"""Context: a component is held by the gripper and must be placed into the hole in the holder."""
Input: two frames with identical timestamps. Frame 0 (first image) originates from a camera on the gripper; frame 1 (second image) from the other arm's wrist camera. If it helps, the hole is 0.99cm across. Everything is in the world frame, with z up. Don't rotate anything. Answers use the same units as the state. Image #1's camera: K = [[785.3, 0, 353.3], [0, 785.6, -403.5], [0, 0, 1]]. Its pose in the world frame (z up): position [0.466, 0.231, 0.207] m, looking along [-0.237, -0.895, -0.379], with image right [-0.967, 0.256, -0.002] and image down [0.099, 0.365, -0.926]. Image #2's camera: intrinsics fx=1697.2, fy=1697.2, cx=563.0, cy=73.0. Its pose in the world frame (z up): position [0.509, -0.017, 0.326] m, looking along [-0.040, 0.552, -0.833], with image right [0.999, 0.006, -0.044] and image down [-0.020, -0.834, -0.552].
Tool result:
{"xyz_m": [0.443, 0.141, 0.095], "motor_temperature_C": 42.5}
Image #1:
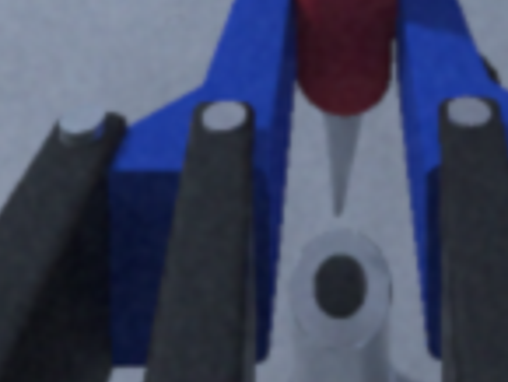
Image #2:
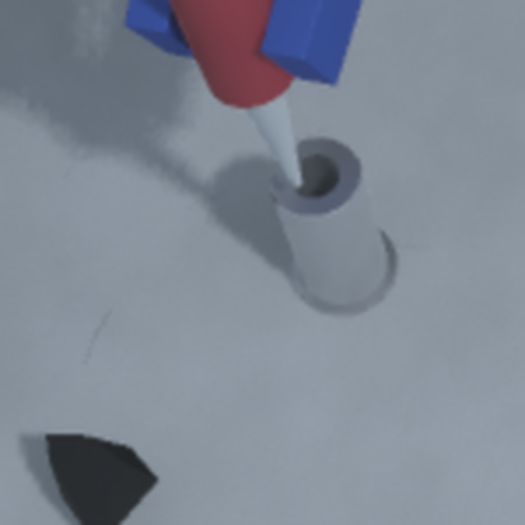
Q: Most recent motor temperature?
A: 42.5 C

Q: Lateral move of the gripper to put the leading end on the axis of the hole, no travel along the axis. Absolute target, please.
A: [0.444, 0.148, 0.095]
